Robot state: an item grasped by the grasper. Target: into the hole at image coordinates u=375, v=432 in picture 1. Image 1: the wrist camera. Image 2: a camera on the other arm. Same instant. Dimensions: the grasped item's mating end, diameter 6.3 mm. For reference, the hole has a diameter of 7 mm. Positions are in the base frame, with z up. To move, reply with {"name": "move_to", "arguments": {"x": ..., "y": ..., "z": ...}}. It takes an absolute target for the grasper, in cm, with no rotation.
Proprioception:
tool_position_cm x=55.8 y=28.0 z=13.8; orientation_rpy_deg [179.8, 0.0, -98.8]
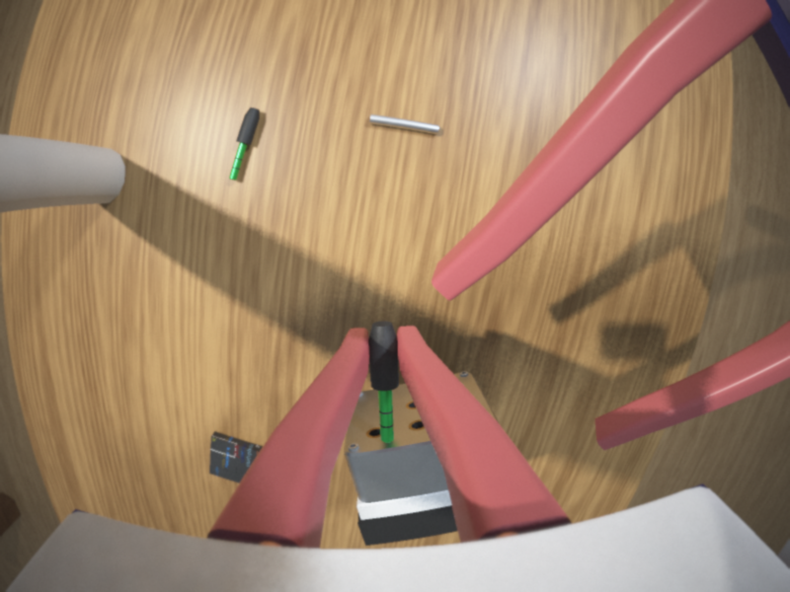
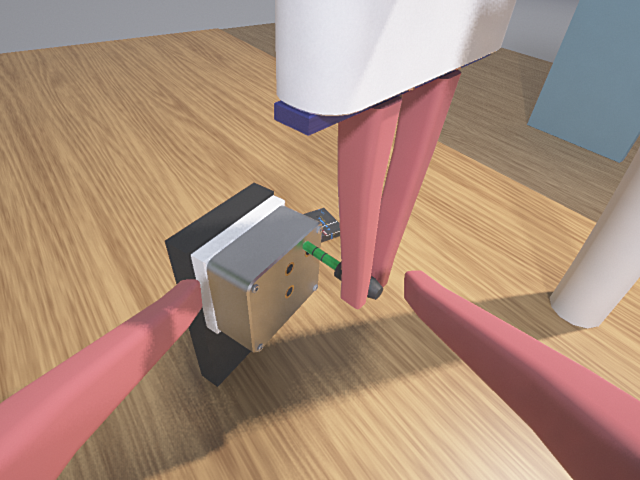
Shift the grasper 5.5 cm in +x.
{"name": "move_to", "arguments": {"x": 61.3, "y": 28.0, "z": 13.8}}
